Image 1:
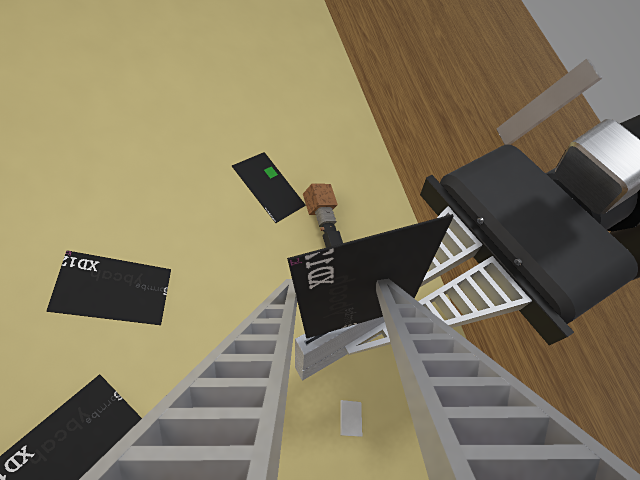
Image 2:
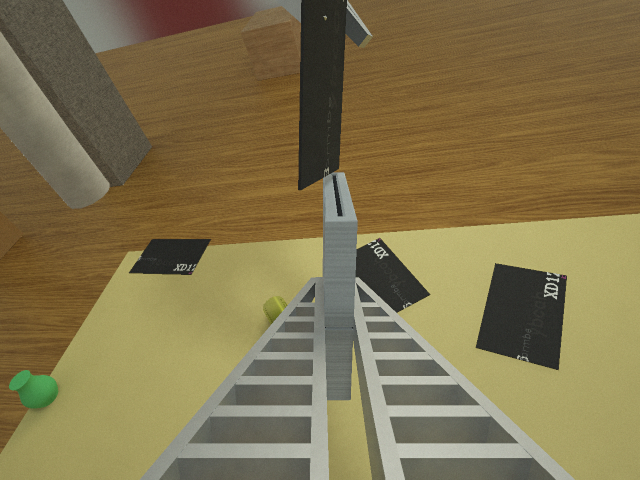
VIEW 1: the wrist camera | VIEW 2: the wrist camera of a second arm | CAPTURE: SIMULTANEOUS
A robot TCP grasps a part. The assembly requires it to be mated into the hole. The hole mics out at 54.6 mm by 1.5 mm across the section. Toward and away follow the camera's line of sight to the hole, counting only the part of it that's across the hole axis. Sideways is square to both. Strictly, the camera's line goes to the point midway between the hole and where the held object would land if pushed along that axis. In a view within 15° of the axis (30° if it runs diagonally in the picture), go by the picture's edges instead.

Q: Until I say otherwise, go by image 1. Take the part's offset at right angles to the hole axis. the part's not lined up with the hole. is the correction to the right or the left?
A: to the left
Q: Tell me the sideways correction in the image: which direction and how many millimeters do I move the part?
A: Left, 4 mm
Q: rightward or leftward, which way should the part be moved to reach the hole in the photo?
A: leftward
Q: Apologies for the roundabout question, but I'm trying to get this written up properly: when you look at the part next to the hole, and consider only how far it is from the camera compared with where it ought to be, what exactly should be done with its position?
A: Move it farther from the camera
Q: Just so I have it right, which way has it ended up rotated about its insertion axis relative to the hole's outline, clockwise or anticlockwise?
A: Clockwise
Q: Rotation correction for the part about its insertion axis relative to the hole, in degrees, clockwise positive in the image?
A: -14
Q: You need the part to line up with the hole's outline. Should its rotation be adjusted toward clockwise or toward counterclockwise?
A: It should be adjusted toward counterclockwise.
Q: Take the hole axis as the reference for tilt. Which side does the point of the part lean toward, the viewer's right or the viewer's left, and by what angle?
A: The viewer's right, 4°
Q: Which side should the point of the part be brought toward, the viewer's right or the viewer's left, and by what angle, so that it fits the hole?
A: The viewer's left, 4°
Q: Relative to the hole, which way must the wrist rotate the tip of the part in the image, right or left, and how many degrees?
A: Left, 4 degrees
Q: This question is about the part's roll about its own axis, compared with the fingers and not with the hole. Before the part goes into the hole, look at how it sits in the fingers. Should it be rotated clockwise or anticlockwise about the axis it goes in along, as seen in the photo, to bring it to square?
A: It should be rotated clockwise.
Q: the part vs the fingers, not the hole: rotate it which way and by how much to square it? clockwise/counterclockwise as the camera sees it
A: clockwise, 16°
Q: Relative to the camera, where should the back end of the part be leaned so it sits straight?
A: Away from the camera
